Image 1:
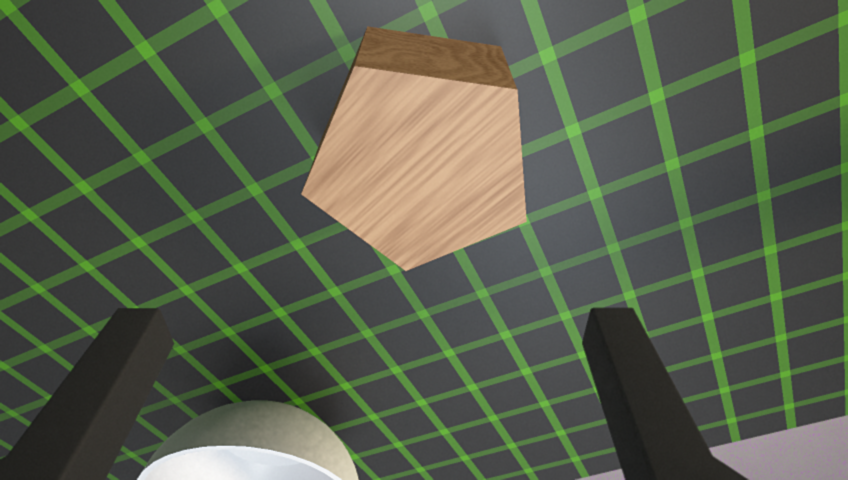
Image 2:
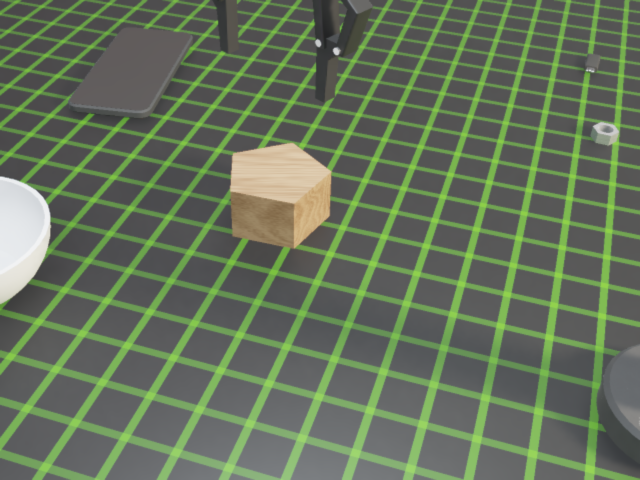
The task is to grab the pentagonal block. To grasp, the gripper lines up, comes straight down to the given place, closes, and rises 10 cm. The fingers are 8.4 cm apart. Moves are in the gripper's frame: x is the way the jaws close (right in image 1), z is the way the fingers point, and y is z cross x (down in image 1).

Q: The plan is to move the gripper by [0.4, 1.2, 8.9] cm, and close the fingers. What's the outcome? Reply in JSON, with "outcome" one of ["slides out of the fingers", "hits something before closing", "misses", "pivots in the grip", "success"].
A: {"outcome": "success"}
